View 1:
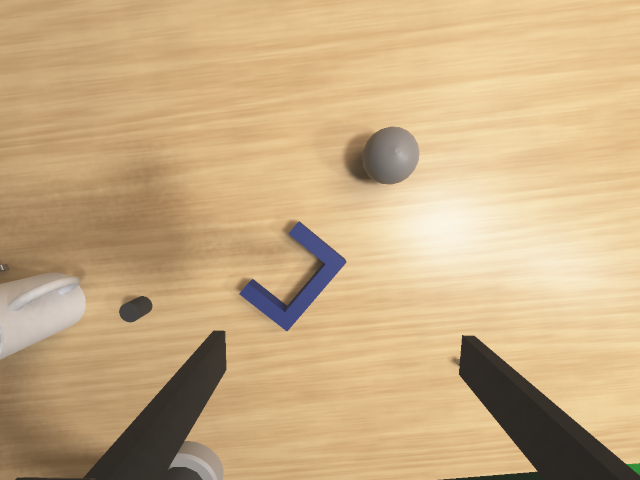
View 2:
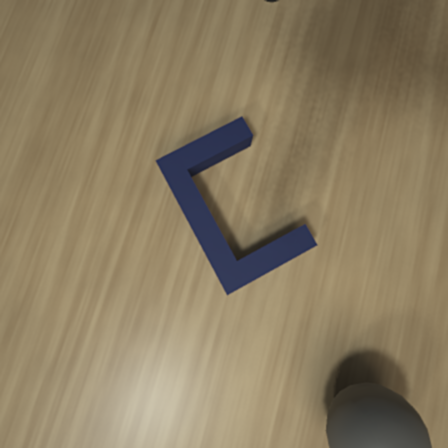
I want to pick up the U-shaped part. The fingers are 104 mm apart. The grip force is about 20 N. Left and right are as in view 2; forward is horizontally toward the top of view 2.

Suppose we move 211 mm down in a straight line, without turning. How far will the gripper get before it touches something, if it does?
About 193 mm
